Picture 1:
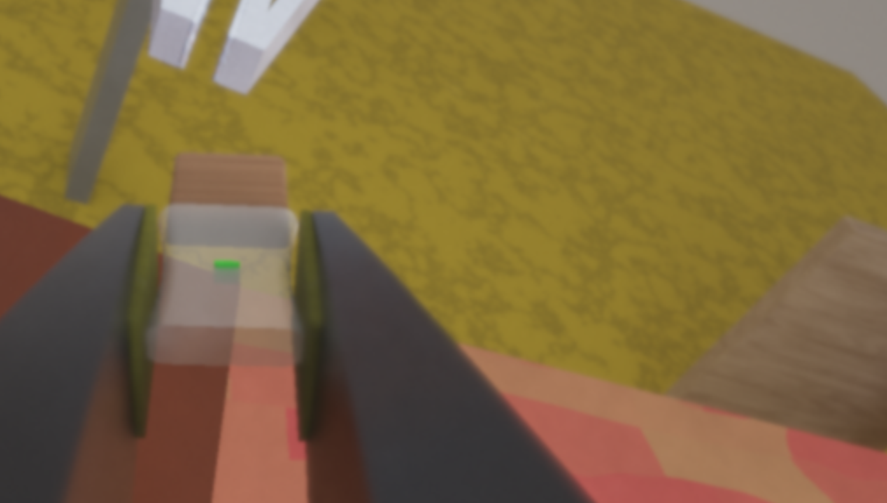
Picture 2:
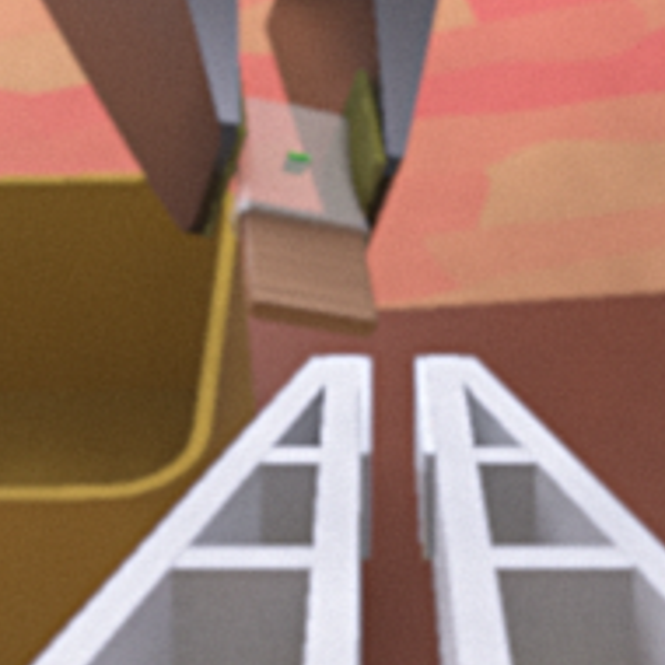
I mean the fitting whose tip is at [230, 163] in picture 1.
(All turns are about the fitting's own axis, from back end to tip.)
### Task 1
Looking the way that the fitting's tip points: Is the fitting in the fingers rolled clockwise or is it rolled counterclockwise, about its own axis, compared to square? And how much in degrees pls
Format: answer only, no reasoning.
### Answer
0.0°
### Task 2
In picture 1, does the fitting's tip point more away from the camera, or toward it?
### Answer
away
